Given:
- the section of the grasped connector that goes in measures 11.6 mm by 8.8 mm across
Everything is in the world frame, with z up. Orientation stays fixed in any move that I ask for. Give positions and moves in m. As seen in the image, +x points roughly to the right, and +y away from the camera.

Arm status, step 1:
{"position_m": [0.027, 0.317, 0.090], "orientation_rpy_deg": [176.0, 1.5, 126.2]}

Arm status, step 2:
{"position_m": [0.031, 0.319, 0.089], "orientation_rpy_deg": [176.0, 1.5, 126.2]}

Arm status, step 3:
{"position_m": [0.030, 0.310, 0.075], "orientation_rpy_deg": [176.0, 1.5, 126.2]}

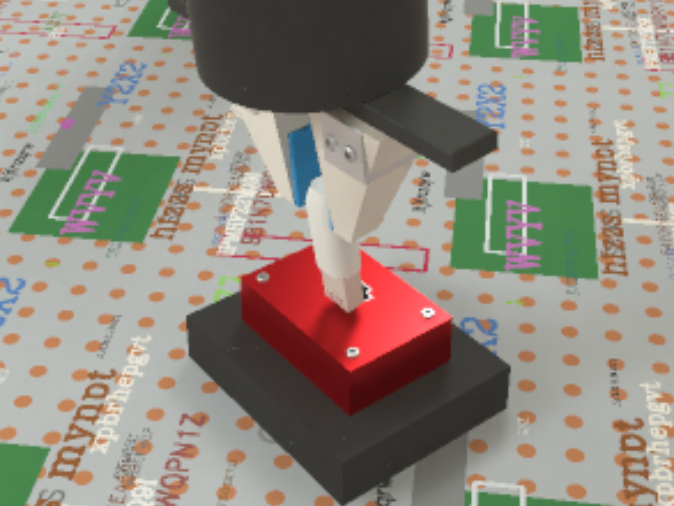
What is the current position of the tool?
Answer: [0.030, 0.310, 0.075]
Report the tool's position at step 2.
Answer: [0.031, 0.319, 0.089]
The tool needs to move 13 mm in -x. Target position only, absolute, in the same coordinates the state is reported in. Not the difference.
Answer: [0.017, 0.310, 0.075]
